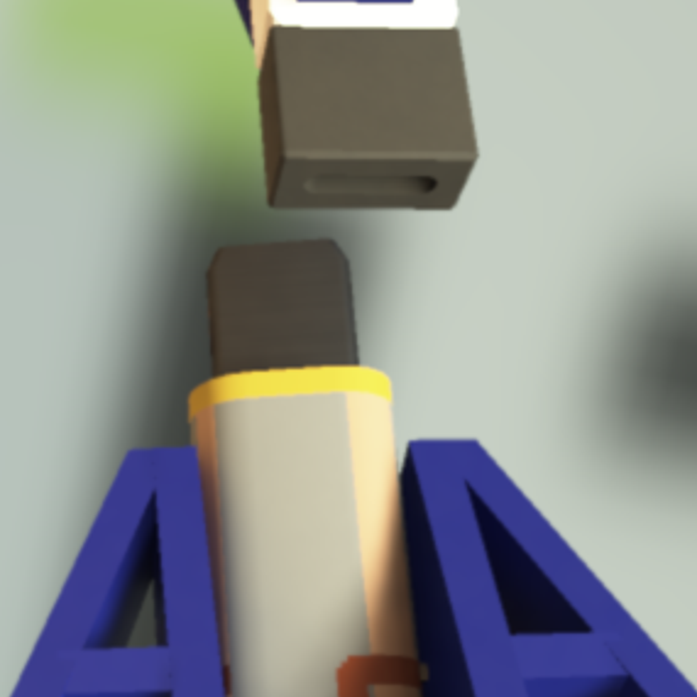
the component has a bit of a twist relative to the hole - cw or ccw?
ccw

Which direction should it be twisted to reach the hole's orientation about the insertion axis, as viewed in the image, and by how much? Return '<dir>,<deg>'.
clockwise,8

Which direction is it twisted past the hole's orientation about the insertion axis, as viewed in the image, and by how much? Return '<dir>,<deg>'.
counterclockwise,8

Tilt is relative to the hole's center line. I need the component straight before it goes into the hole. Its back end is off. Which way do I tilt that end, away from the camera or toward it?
Toward the camera.

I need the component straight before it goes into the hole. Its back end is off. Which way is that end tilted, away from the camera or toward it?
Away from the camera.

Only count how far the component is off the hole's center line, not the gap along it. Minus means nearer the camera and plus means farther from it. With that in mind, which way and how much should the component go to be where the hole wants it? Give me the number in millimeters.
+9.5 mm

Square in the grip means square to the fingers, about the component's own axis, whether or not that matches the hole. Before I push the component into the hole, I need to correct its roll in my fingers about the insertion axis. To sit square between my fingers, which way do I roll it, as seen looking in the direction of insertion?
Clockwise

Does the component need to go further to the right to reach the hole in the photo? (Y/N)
Y

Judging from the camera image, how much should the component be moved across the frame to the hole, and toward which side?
7.3 mm toward the right

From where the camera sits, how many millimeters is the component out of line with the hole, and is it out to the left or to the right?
7.3 mm, to the left
